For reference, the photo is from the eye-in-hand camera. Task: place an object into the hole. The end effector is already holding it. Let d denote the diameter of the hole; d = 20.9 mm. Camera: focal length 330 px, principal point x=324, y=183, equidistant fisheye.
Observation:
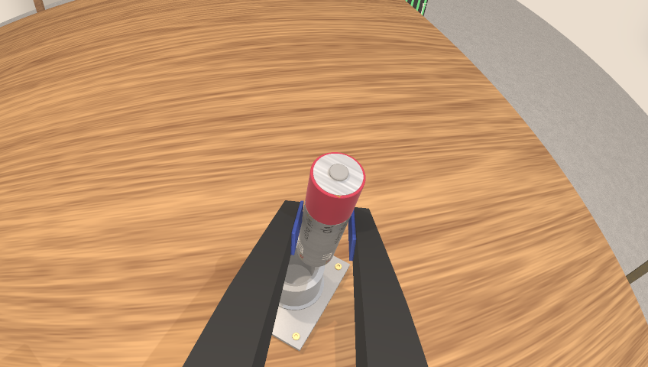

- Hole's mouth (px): x=295, y=263
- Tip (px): x=315, y=249
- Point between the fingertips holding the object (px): x=326, y=212
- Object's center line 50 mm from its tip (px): x=331, y=197
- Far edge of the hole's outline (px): x=297, y=246
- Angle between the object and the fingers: 55 degrees
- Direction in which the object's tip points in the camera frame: [-0.14, 0.55, 0.82]
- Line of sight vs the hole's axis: 25 degrees
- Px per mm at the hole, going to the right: 2.0
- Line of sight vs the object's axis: 23 degrees
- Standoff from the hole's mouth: 10 mm
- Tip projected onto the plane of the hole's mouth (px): x=314, y=258
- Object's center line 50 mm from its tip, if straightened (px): x=325, y=187
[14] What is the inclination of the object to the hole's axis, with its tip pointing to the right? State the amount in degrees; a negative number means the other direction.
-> -3
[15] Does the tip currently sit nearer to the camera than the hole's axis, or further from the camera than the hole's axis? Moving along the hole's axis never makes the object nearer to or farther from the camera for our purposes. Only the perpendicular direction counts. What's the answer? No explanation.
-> Further
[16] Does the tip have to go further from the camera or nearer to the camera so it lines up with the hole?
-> Nearer
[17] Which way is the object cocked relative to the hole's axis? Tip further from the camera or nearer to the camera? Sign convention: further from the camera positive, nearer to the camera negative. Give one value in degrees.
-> 5
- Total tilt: 6 degrees
